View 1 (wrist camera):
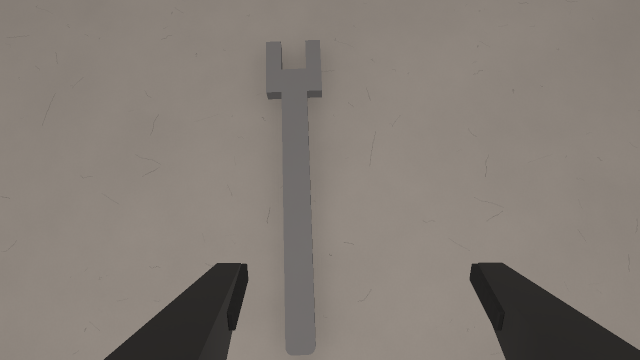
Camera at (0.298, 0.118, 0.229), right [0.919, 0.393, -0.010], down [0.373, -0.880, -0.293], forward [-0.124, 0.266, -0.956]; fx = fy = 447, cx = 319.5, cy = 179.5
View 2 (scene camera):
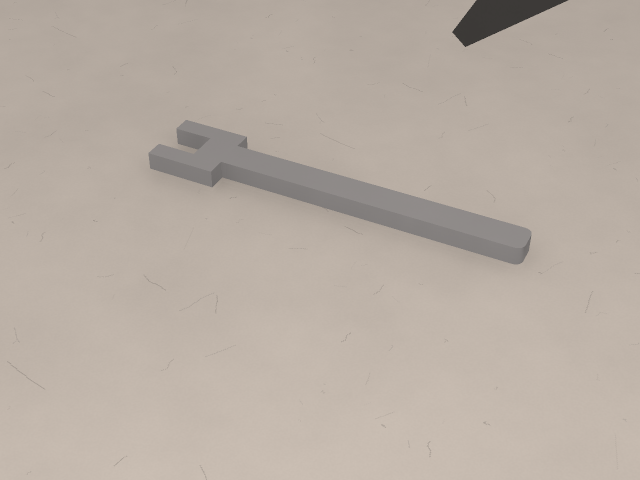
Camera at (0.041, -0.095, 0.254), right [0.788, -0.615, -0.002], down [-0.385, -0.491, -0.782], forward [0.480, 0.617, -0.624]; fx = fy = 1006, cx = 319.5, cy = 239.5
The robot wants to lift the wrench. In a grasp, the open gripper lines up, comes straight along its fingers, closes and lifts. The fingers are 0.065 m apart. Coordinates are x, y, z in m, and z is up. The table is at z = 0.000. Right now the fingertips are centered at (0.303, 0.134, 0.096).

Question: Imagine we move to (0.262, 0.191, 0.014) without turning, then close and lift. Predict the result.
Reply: The fingers miss it, and close on air.

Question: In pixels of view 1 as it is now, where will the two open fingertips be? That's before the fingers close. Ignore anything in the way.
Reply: (251, 152) and (377, 151)

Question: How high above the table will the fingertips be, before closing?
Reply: 0.014 m

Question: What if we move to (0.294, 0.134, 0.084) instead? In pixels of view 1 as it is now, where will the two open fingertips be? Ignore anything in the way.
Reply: (230, 264) and (433, 264)

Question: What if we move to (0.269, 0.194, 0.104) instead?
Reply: (232, 52) and (434, 51)

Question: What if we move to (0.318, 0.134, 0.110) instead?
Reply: (291, 289) and (543, 288)

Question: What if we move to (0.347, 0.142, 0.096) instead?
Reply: (400, 306) and (628, 306)

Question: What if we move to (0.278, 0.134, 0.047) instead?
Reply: (212, 258) and (373, 258)

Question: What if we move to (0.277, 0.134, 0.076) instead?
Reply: (192, 248) and (381, 247)

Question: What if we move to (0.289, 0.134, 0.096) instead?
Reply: (206, 252) and (425, 252)

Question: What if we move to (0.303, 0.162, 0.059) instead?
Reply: (295, 212) and (462, 212)
